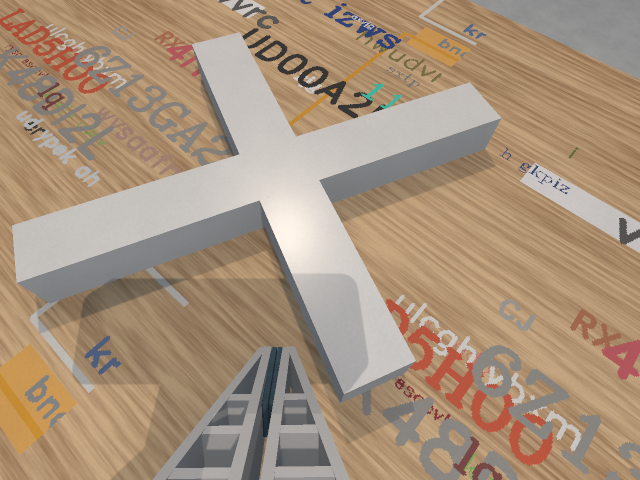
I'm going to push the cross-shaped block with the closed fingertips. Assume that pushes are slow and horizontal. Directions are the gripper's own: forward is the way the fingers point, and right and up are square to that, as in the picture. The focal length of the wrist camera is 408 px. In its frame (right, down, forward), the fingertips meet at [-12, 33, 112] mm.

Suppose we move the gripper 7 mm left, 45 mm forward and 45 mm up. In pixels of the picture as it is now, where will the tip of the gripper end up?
[265, 176]

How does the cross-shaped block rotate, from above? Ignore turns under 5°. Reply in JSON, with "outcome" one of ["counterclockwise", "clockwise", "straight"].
{"outcome": "straight"}
